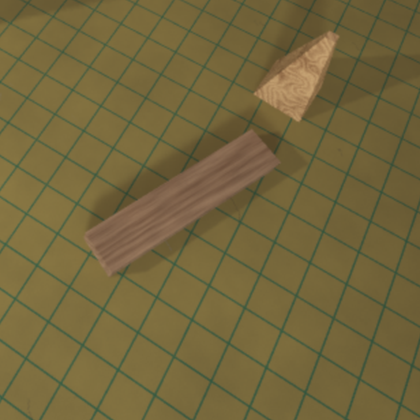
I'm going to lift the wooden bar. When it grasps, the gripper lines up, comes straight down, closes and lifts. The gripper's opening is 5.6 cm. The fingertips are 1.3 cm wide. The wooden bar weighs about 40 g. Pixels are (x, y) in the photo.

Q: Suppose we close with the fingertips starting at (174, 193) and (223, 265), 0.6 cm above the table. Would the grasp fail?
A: Yes
